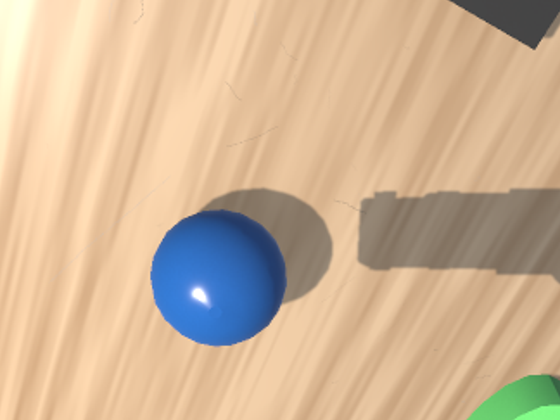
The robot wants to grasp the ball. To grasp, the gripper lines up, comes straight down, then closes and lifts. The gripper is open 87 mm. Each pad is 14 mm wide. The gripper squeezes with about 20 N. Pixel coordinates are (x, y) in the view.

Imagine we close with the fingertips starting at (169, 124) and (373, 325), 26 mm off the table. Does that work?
No.
